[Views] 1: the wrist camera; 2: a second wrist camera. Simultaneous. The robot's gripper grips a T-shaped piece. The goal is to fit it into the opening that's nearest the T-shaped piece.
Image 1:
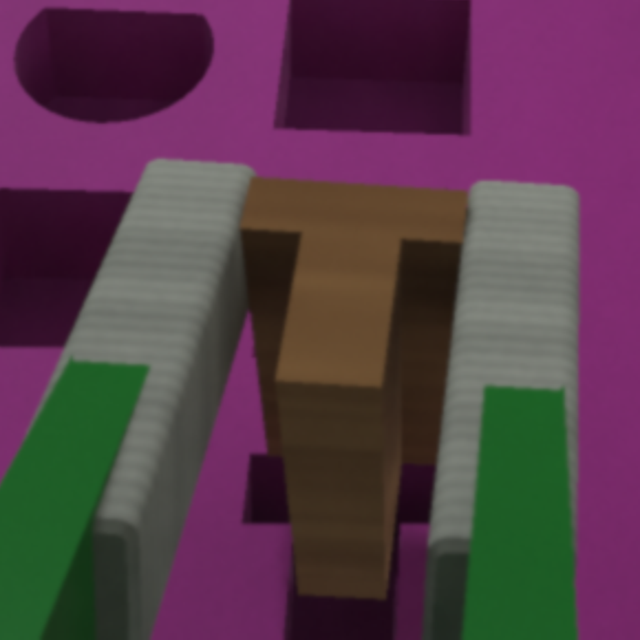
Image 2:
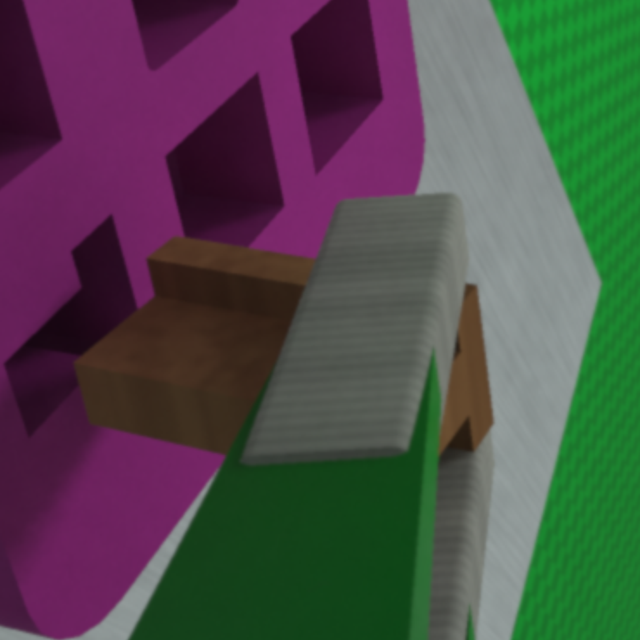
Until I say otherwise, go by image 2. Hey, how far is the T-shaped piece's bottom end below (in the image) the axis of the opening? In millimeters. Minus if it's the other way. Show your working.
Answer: Tip at (138, 345), opening at (77, 339)
Gap along the axis ≈ 5.7 mm
Pushed straight in, it lands at (85, 336)
Its miss has a component of 4.7 px toward the top of the picture
Scale that way ≈ 11.33 px/mm
Offset = 4.7 / 11.33 = 0.4 mm
Answer: -0.4
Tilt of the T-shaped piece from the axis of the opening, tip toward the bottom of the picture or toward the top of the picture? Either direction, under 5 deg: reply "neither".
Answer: neither
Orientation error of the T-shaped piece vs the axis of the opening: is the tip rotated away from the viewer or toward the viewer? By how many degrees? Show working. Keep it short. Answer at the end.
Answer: Tip at (138, 345)
30 mm back along its center line: (425, 402)
If it were straight, that would be at (439, 396)
The difference has a component of 10.9 px toward the viewer
At about 4.31 px/mm, that's 10.9 / 4.31 = 2.5 mm
Its back end leans asin(2.5 / 30) = 5° that way, so its tip points away from the viewer
Answer: 5 deg away
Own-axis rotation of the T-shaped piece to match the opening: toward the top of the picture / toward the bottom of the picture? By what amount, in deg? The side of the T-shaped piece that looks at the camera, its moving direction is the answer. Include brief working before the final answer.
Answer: Across its tip, its midline runs from (121, 276) to (154, 410)
Matched to the opening, that would run from (117, 280) to (157, 406)
So it's rolled about 4° toward the top of the picture
Answer: 4 deg down
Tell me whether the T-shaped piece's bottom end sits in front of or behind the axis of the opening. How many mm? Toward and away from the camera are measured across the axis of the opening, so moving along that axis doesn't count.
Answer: 1.1 mm behind
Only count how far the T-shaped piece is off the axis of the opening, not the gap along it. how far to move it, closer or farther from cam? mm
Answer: closer, 1.1 mm
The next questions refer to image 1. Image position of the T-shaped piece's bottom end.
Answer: (355, 500)
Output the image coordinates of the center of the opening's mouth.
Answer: (345, 550)
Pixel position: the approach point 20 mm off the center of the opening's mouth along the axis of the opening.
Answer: (352, 411)
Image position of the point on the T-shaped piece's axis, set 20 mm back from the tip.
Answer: (349, 372)
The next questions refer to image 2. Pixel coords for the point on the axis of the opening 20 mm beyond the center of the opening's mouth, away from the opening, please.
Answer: (269, 372)
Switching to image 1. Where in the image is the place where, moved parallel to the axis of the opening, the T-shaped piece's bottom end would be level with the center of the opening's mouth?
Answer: (353, 537)
